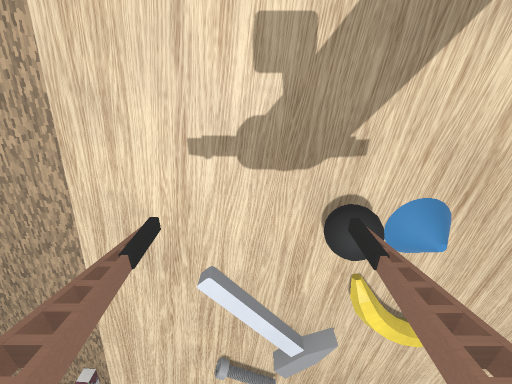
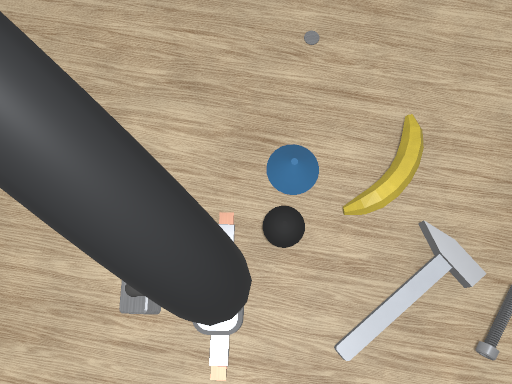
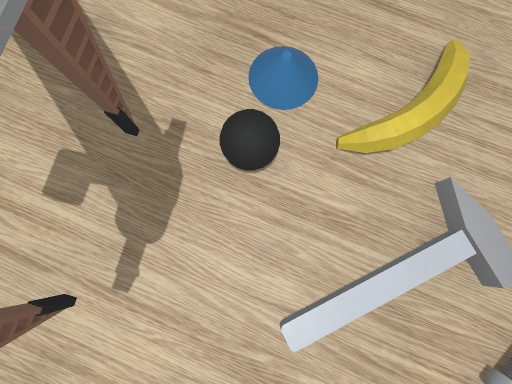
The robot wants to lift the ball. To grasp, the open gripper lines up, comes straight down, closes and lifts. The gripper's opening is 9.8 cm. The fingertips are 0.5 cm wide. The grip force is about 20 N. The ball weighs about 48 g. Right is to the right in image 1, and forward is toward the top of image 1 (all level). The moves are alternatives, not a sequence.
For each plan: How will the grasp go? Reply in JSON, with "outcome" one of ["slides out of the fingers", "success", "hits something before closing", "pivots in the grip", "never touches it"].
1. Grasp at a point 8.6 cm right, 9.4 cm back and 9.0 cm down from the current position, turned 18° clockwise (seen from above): {"outcome": "never touches it"}
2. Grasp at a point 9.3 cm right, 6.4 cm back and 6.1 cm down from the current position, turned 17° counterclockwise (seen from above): {"outcome": "slides out of the fingers"}
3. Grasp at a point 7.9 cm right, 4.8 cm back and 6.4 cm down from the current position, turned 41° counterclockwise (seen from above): {"outcome": "slides out of the fingers"}
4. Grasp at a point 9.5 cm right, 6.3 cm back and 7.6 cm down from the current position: {"outcome": "success"}
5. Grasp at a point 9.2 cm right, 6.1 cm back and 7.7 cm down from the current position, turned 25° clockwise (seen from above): {"outcome": "success"}
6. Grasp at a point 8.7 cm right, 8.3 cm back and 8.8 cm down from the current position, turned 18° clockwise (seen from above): {"outcome": "slides out of the fingers"}
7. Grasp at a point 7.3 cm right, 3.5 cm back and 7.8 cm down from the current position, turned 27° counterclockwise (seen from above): {"outcome": "never touches it"}
